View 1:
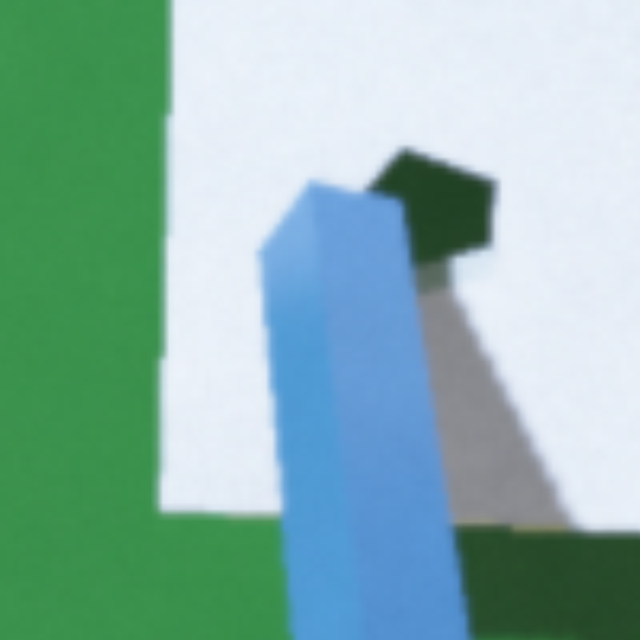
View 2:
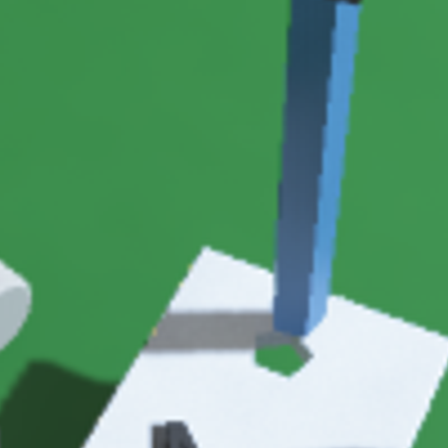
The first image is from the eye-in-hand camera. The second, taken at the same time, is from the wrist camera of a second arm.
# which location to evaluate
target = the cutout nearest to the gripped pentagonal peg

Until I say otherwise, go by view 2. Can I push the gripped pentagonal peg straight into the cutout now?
No. Swing the gripped pentagonal peg's back end 5° to the right and 3° further from the camera, pivoting on its tip. Turn it 5° clockwise, as seen from its back end. Shift the gripped pentagonal peg 1.2 mm to the left and 5.4 mm nearer to the camera. Then push it straight in.
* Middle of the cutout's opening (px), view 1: (424, 225)
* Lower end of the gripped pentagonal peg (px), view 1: (337, 246)
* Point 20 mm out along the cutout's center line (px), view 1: (429, 364)
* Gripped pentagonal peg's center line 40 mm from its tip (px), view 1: (381, 595)
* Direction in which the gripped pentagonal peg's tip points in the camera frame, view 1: [-0.09, -0.59, 0.80]
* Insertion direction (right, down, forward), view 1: [-0.02, -0.53, 0.85]
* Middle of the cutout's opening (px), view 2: (281, 352)
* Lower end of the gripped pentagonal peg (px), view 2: (296, 315)
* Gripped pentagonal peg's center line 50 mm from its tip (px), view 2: (313, 101)
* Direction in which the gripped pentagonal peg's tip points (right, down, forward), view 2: [0.07, 0.57, 0.82]
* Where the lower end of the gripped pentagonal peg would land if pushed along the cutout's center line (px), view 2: (293, 329)
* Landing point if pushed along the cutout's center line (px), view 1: (337, 221)

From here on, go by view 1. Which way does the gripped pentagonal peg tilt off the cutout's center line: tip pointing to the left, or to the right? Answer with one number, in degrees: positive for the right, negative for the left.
-4

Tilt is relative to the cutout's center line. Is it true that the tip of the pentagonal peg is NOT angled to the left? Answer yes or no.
no

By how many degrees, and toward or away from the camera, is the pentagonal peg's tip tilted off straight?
4 degrees, toward the camera.

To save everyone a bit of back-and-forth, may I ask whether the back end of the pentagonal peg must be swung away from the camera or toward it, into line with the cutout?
Toward
